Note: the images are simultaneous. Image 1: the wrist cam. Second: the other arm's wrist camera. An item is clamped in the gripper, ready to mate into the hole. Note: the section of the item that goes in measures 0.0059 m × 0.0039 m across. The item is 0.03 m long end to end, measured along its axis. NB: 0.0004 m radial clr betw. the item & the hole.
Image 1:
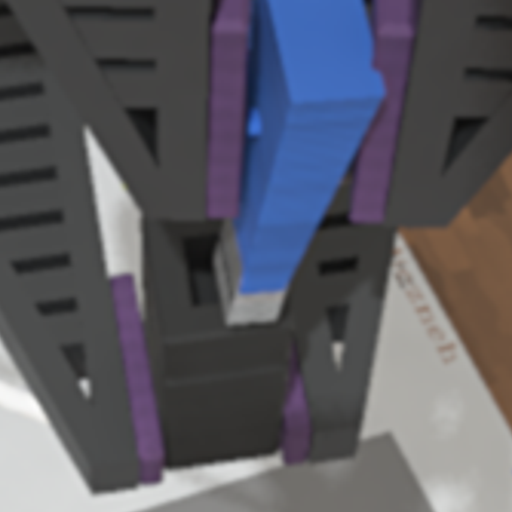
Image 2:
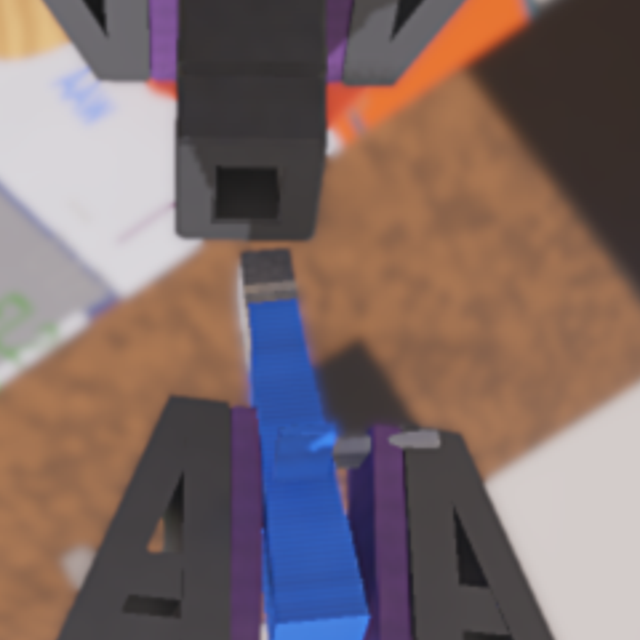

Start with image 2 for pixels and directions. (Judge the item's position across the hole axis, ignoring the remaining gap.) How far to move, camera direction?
5 mm toward the camera.

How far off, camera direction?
5 mm too far from the camera.

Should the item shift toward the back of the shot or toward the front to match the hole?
Toward the front

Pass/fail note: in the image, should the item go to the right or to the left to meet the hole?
To the left

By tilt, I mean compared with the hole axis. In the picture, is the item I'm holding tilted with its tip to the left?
Yes

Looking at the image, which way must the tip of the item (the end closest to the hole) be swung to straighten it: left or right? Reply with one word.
right

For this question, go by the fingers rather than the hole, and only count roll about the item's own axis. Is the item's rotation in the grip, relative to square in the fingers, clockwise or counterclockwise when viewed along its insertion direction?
Counterclockwise
